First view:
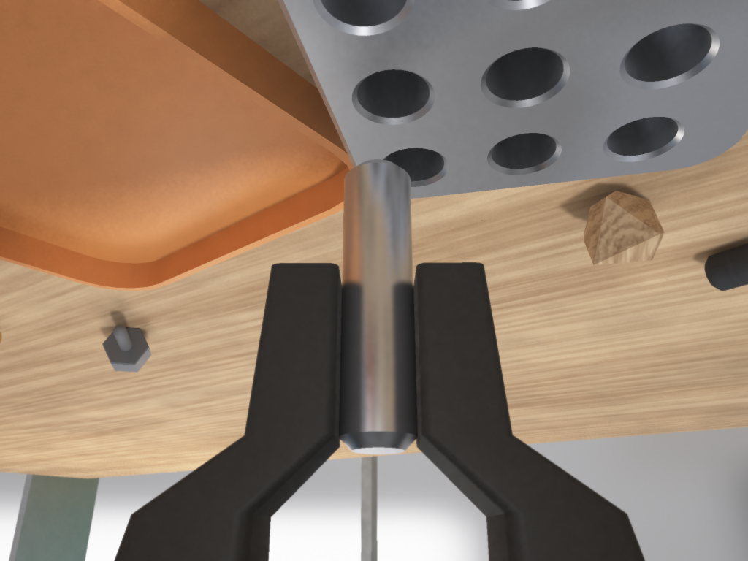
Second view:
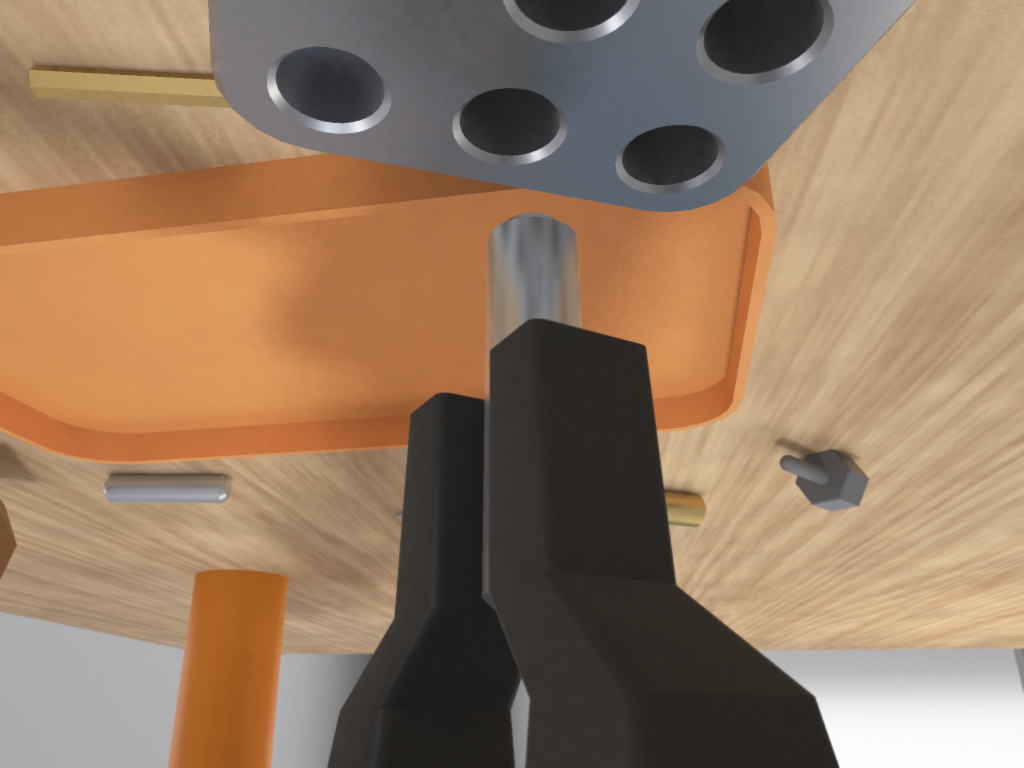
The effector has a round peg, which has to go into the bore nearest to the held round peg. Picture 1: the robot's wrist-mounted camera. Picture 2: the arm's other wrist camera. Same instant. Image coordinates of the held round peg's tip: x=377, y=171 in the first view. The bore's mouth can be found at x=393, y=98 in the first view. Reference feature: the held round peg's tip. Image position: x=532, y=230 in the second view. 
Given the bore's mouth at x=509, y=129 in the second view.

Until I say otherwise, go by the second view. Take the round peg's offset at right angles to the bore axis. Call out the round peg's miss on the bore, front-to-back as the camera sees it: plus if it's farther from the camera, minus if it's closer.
+5 mm
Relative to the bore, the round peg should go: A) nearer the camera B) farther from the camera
A
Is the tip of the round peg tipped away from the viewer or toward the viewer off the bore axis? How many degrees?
0°
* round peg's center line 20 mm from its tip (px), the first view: x=377, y=282
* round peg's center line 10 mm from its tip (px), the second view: x=533, y=303
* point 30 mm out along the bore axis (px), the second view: x=510, y=355
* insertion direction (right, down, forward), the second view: [0.00, -0.92, 0.39]
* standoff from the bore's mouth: 11 mm
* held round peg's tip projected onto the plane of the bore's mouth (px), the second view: x=531, y=153
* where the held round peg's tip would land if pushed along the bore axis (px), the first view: x=377, y=116
